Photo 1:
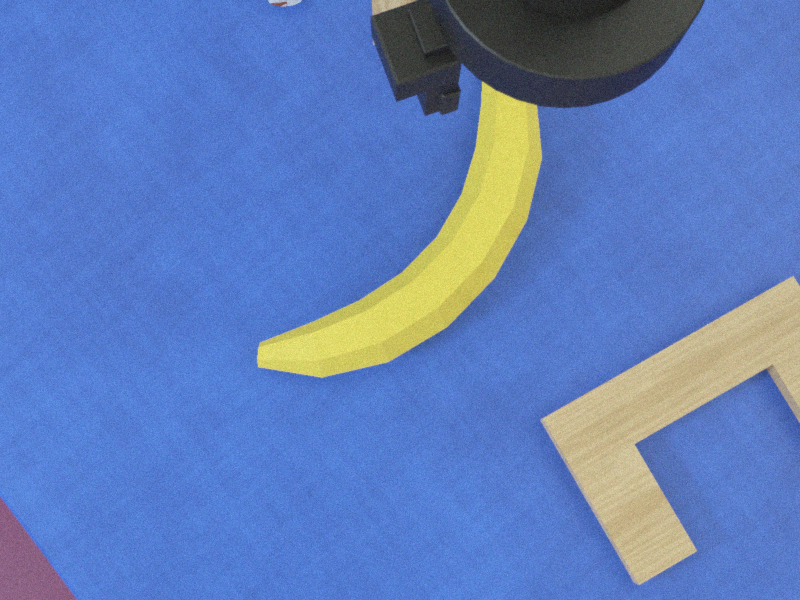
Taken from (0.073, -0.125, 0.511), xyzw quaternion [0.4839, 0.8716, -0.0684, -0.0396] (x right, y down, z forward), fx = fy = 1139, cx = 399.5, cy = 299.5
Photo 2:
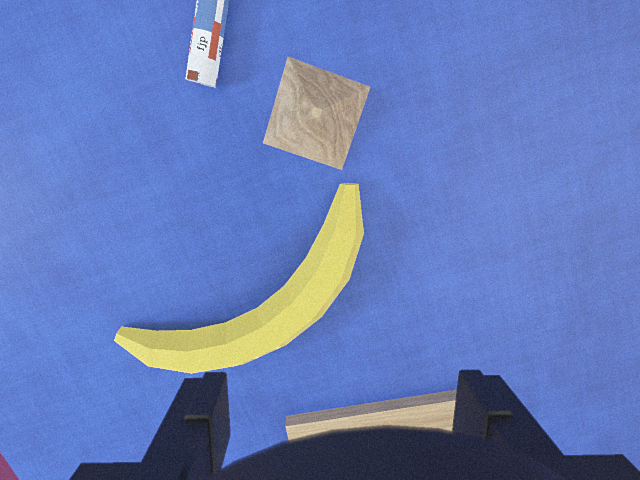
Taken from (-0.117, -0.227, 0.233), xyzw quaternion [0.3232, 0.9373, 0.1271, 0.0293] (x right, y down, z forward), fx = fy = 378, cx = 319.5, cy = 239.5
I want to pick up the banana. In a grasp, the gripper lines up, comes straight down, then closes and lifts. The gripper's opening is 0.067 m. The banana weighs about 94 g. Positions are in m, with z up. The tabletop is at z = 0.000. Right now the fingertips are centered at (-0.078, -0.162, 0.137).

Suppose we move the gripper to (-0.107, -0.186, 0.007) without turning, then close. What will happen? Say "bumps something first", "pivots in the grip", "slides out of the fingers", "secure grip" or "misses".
secure grip
